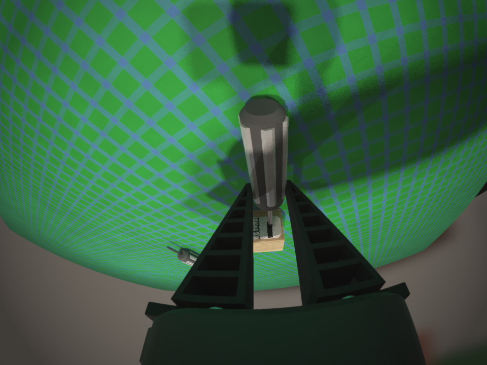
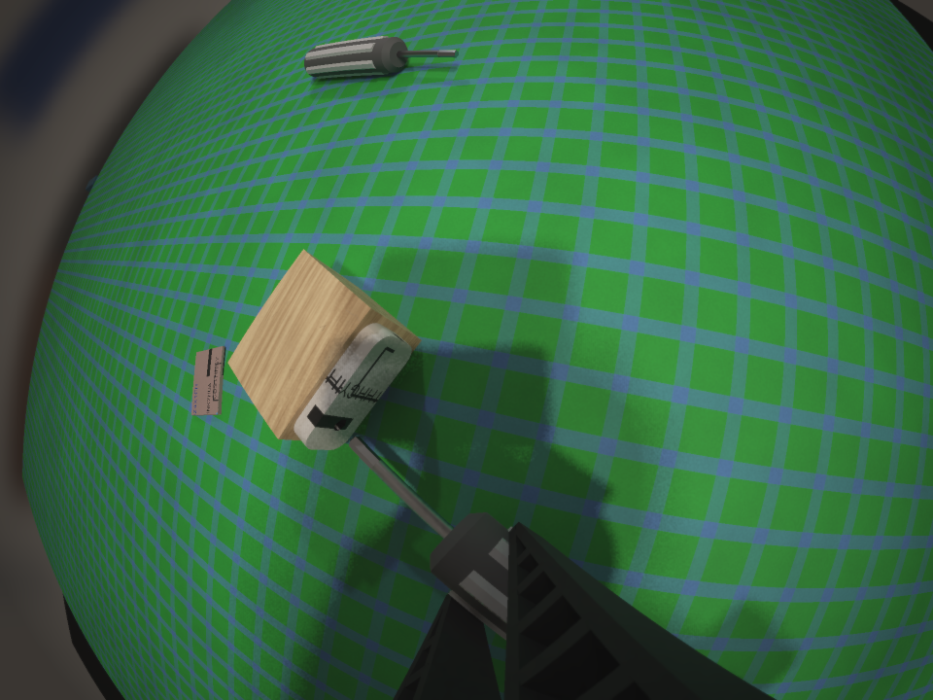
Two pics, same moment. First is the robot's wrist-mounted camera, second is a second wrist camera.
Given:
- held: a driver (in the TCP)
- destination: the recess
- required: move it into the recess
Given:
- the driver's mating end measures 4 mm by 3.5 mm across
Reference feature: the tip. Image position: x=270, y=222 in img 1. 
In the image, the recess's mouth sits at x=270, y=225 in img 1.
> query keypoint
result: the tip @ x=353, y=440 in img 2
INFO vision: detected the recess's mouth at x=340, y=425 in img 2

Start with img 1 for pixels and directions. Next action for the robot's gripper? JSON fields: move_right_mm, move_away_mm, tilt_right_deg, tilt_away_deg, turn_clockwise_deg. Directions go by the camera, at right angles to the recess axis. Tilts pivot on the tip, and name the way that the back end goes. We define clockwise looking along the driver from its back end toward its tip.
{"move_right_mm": 0.0, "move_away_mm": 0.3, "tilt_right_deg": 0, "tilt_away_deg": -2, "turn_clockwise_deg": 0}
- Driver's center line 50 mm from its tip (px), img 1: x=268, y=189
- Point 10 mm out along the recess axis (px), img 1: x=270, y=220
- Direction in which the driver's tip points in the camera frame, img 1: [0.14, 0.62, 0.78]
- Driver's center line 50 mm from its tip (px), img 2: x=490, y=568
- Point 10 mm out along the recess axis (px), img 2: x=361, y=449
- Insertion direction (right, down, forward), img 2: [-0.73, -0.57, 0.38]
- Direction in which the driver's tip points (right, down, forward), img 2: [-0.74, -0.58, 0.34]
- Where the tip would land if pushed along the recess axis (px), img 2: x=339, y=425
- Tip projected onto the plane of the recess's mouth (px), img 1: x=270, y=225
